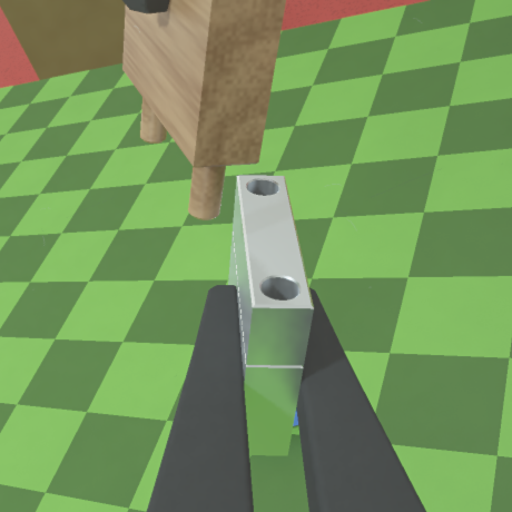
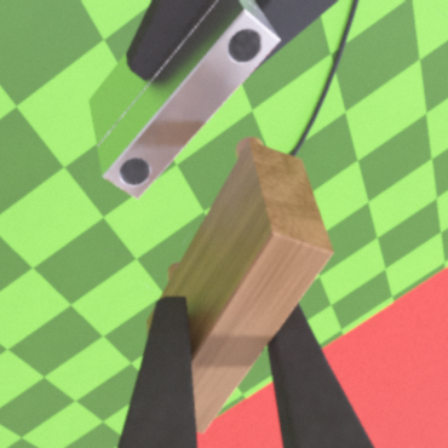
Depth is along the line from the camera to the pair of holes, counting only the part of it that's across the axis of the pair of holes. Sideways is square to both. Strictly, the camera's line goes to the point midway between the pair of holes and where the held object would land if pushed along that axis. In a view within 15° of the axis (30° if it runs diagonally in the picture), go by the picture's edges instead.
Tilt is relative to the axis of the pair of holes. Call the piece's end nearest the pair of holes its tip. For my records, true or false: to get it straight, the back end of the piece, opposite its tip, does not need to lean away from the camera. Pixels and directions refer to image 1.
True
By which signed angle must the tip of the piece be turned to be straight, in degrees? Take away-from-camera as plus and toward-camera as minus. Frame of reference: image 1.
+4°
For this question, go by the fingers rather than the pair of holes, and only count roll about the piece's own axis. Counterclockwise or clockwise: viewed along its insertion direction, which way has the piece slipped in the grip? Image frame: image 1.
It has slipped clockwise in the grip.
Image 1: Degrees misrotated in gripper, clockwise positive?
+23°
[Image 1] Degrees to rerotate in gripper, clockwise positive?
-23°
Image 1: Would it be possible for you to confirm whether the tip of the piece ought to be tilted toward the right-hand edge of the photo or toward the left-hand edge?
It ought to be tilted toward the right-hand edge.
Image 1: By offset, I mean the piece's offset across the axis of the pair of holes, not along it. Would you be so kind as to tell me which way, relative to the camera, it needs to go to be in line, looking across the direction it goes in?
Toward the camera
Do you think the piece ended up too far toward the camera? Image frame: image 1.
No
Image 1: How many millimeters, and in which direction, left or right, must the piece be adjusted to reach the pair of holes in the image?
18.0 mm, right
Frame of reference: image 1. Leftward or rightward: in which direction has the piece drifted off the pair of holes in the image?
Leftward
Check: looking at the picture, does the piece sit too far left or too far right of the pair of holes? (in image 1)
Too far left
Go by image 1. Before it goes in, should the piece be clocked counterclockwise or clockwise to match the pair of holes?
clockwise
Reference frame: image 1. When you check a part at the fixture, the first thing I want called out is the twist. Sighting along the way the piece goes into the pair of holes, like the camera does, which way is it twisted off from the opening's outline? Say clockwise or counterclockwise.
counterclockwise
